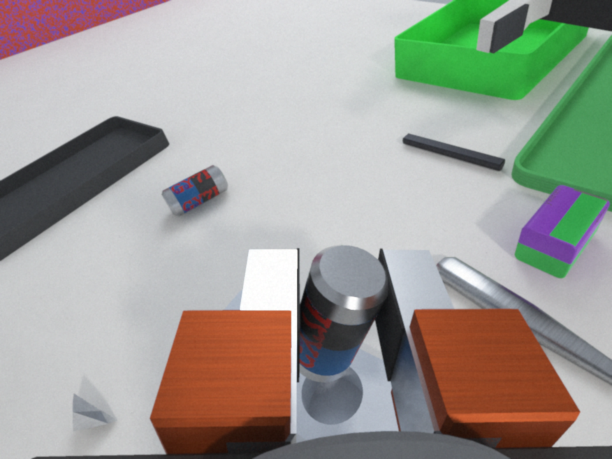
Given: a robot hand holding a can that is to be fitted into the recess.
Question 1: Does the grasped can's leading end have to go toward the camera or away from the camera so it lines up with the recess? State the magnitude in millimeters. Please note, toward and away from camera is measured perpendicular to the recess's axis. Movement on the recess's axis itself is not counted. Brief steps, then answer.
Leading end at [319, 353], recess at [331, 391]
Gap along the axis ≈ 29.3 mm
Pushed straight in, it lands at [331, 389]
Its miss has a component of 1.6 px away from the camera
Scale that way ≈ 2.55 px/mm
Offset = 1.6 / 2.55 = 0.6 mm
Answer: toward, 0.6 mm
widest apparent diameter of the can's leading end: 52 px
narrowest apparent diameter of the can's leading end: 46 px
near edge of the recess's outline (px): [342, 422]
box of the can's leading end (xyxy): [293, 330, 344, 378]
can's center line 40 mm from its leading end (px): [348, 280]
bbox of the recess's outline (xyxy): [301, 362, 362, 424]
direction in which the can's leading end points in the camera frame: [-0.18, 0.71, 0.68]
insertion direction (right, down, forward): [0.18, 0.71, 0.68]
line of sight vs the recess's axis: 24°
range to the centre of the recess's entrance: 16.0 cm
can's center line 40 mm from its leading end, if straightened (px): [294, 280]
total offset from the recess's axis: 0.7 mm
